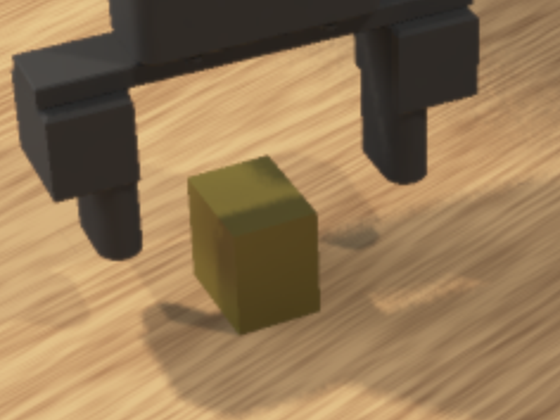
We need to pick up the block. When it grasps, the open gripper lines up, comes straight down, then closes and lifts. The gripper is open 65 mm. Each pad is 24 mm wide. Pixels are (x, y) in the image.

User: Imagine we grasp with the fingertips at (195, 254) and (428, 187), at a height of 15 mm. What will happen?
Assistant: It's held firmly, and lifts cleanly.
